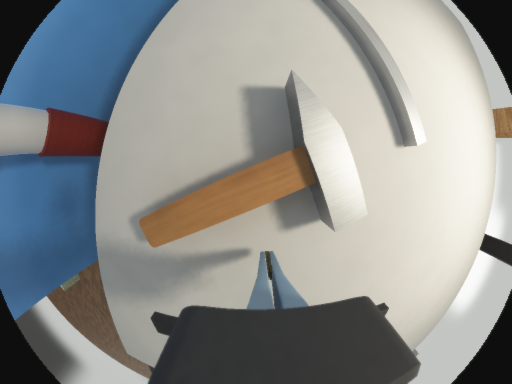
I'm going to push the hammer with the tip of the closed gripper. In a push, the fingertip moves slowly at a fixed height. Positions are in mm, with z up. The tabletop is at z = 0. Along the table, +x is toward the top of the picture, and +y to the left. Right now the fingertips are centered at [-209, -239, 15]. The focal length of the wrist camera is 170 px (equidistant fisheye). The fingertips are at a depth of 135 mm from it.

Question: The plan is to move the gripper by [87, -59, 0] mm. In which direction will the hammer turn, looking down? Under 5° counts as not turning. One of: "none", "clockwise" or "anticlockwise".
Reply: anticlockwise

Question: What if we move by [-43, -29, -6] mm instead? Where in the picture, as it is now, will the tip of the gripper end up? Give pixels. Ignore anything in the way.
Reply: [294, 287]

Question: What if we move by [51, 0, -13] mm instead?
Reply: [266, 191]
